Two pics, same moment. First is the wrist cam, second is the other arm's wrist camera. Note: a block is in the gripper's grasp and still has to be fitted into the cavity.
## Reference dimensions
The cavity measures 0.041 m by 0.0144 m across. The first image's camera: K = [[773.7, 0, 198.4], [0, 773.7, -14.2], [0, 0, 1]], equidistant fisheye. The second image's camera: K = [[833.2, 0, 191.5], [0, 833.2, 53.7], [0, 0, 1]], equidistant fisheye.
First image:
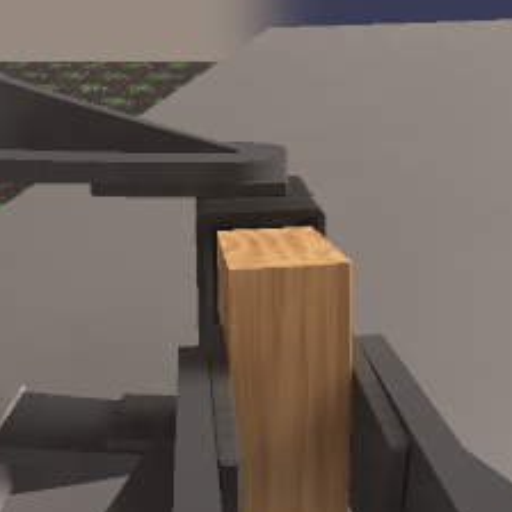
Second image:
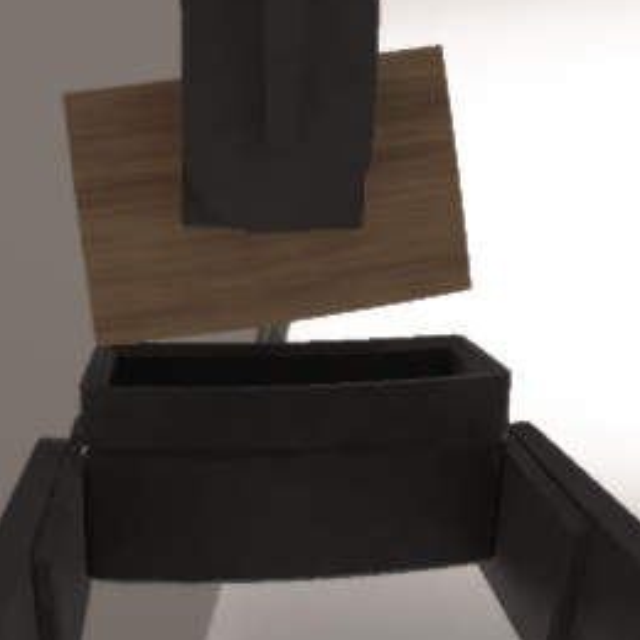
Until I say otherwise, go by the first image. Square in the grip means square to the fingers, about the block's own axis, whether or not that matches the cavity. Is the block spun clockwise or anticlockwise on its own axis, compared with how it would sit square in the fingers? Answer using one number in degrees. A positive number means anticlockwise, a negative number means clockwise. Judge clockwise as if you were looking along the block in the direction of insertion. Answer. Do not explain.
0
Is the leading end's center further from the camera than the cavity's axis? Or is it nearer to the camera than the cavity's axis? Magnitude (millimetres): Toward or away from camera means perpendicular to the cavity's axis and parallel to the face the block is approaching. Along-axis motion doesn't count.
1.3 mm nearer
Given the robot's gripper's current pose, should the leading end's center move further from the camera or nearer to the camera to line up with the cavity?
further
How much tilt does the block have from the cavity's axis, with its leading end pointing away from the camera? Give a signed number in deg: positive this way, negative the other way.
7
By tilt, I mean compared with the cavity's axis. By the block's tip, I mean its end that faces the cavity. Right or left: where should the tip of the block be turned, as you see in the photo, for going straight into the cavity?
right
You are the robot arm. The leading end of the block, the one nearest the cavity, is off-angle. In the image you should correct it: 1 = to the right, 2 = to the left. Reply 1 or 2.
1
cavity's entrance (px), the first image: (261, 351)
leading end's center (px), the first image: (266, 360)
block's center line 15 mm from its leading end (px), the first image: (279, 396)
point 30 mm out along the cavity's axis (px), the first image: (283, 453)
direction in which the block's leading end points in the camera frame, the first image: [-0.02, 0.16, 0.99]
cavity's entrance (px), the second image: (293, 362)
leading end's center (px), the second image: (281, 309)
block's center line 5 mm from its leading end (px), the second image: (276, 266)
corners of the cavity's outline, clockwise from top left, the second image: (115, 346), (448, 338), (487, 369), (104, 382)
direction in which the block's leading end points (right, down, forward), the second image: [0.13, 0.99, -0.10]
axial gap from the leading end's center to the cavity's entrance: 6.2 mm
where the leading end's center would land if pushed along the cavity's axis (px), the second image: (281, 362)
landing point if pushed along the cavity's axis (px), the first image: (263, 343)
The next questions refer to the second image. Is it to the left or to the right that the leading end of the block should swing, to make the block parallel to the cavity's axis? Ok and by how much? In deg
7° left
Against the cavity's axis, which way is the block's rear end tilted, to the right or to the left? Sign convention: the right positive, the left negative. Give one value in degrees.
-7
